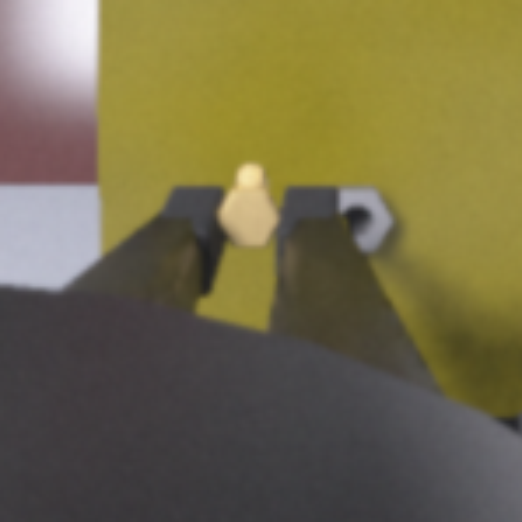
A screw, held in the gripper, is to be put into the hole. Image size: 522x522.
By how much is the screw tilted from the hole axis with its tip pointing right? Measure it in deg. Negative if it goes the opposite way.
-2

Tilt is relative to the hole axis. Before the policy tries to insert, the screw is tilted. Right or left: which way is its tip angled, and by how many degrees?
Left, 2 degrees

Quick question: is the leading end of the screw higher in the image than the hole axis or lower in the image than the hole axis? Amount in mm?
13.3 mm higher

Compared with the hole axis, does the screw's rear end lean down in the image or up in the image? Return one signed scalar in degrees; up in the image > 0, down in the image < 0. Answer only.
0

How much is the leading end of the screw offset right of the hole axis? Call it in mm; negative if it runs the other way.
-18.3

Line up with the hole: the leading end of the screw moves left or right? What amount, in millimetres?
18.3 mm right
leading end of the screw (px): [252, 179]
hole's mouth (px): [356, 220]
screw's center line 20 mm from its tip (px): [250, 199]
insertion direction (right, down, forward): [-0.02, -0.12, 0.99]
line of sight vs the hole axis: 11 degrees

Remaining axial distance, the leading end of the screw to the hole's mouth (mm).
Hard to tell from nearly end-on: roughly 19 to 44 mm. A side view would settle it.
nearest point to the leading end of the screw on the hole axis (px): [363, 258]
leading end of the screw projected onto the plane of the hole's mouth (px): [261, 152]
